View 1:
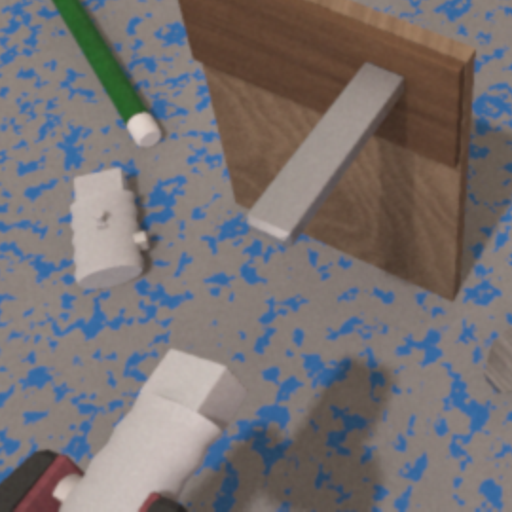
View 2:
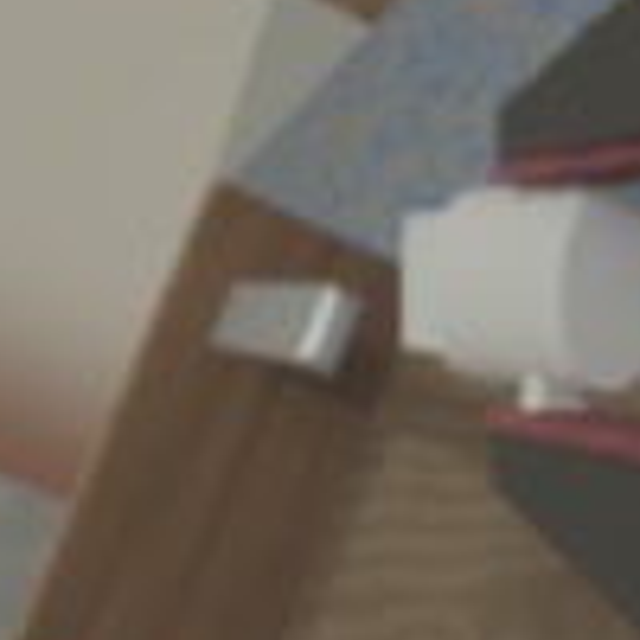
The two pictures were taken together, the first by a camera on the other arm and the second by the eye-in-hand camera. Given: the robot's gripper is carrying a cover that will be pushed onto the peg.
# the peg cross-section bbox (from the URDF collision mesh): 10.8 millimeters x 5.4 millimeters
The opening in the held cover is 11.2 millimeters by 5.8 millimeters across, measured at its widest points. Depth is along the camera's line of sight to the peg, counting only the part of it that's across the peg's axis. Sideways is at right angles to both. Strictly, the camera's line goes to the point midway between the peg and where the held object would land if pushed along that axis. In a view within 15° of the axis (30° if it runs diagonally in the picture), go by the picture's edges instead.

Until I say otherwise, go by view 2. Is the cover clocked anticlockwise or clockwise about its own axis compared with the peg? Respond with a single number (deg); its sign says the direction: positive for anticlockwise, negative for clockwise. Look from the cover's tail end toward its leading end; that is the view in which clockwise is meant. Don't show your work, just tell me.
22

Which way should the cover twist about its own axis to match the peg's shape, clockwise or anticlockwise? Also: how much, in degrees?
22° clockwise

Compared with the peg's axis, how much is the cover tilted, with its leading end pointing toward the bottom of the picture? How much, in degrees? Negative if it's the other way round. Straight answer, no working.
0

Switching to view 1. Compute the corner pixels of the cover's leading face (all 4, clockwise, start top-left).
[169, 346], [226, 364], [251, 392], [195, 374]

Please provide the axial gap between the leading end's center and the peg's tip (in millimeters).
29.3

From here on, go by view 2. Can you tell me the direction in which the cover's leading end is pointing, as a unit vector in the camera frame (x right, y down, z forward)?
[-0.37, -0.04, 0.93]

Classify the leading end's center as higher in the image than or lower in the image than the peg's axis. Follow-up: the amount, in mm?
6.6 mm higher

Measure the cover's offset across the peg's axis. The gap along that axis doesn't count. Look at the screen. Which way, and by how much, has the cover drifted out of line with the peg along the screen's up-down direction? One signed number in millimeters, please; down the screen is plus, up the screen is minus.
-6.6 mm

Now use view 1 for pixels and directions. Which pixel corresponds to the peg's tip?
[265, 235]

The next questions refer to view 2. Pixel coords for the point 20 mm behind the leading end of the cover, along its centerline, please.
[520, 285]

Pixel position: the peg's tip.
[334, 330]

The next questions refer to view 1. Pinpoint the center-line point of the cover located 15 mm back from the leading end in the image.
[160, 442]

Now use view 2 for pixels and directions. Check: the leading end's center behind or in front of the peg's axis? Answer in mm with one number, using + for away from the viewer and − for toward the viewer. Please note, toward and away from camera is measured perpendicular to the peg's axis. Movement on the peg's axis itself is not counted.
3.1

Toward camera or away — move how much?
3.1 mm toward the camera.

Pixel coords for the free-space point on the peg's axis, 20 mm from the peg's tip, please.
[386, 336]

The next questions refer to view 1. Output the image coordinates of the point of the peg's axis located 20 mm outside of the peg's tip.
[207, 312]

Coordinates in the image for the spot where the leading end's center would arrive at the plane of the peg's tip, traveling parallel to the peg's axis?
[295, 250]

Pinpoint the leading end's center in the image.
[210, 369]

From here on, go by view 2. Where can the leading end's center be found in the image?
[442, 282]

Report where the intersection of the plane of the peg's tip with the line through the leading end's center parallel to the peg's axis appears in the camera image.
[360, 281]
